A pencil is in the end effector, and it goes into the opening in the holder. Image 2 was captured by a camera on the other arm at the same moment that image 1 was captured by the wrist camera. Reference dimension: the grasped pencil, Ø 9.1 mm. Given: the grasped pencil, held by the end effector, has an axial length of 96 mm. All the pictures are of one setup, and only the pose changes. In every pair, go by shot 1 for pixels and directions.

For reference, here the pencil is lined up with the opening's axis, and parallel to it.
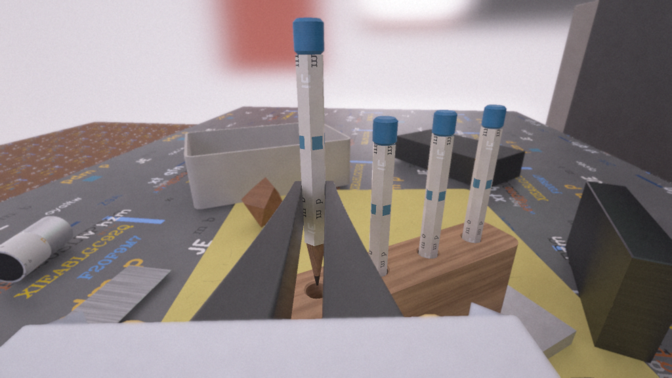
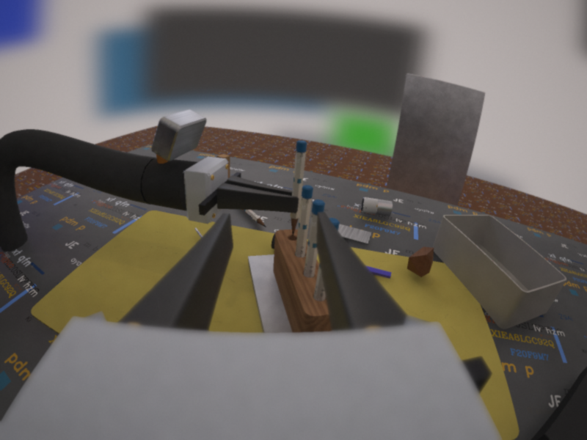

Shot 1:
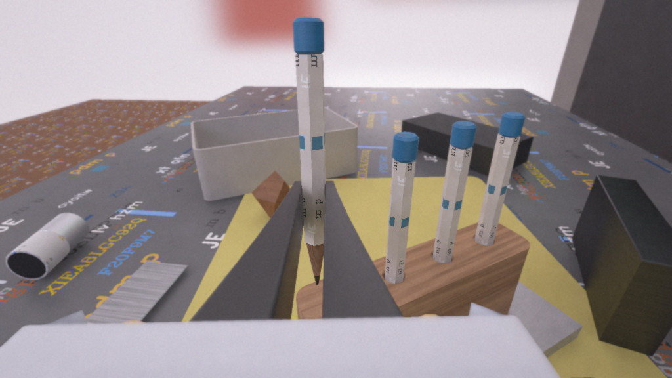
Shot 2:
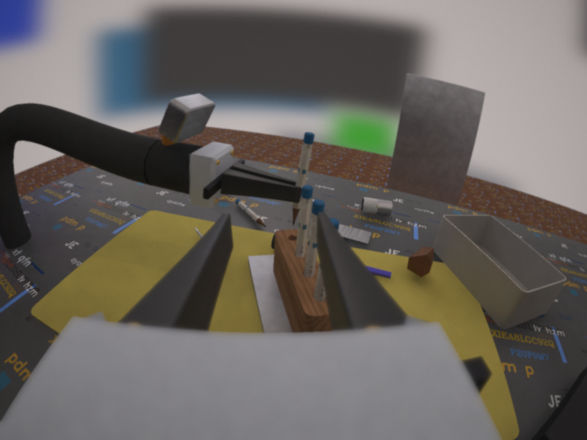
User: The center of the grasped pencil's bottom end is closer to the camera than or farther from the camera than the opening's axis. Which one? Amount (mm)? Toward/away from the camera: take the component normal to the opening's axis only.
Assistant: Closer, 1.8 mm
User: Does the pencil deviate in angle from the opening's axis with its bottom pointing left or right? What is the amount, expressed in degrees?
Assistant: Left, 1°
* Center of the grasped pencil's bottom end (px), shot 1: [317, 284]

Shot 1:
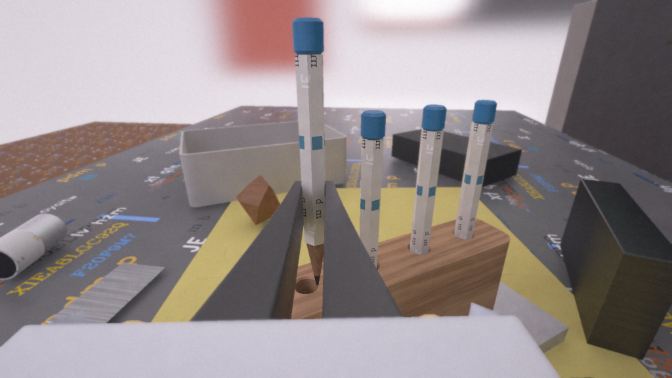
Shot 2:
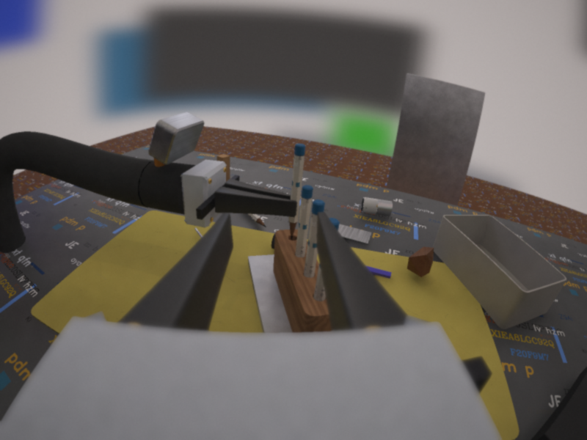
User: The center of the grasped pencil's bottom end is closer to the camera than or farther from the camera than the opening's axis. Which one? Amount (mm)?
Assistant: Closer, 0.7 mm
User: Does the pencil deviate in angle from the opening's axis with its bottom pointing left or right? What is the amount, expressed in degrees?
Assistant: 0°
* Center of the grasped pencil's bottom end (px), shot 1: [317, 284]

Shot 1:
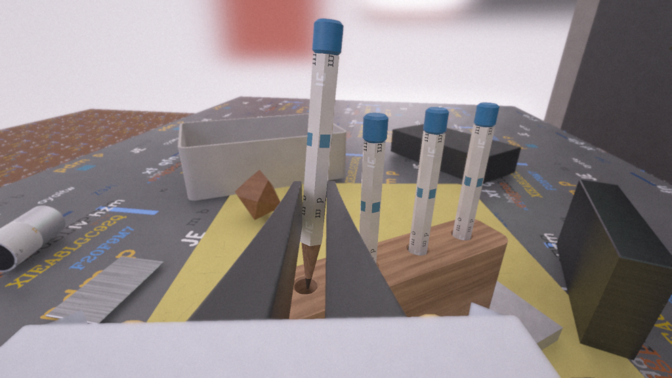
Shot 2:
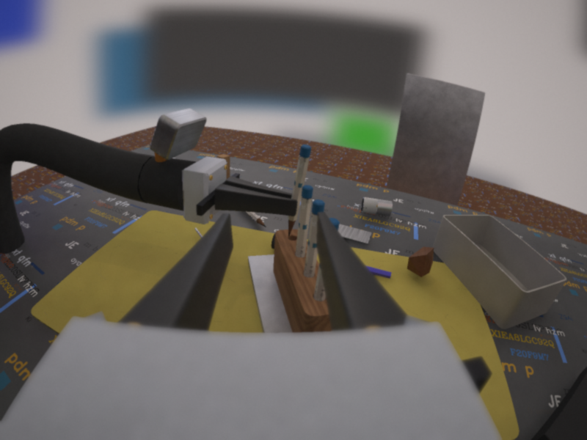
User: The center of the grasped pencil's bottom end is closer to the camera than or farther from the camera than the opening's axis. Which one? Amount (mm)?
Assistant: Closer, 4.0 mm
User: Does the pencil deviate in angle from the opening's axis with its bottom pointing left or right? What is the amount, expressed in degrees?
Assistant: Left, 5°
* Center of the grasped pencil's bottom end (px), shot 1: [307, 288]

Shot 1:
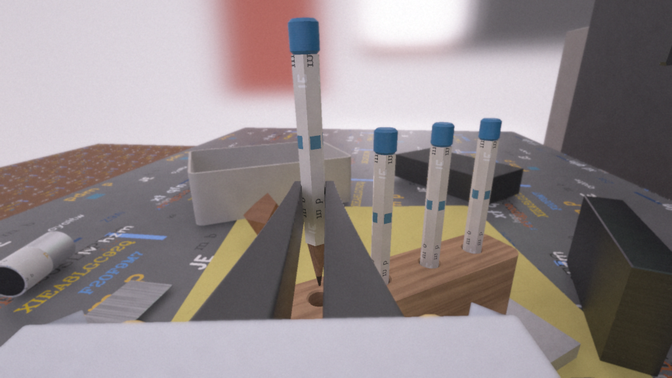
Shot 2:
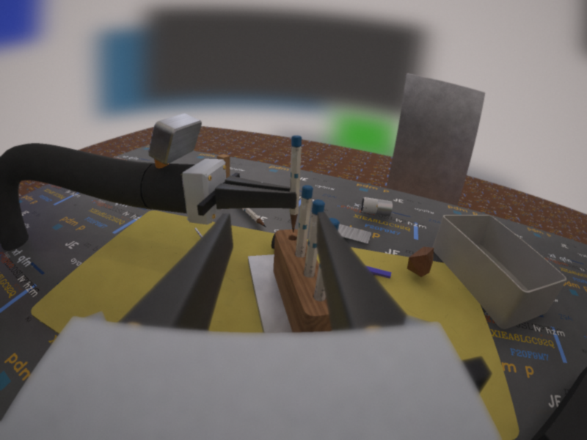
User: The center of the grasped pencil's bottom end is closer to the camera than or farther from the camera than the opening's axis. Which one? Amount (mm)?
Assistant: 0.0 mm
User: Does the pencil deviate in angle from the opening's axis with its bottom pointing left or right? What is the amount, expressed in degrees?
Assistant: Right, 2°
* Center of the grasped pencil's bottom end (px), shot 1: [319, 285]
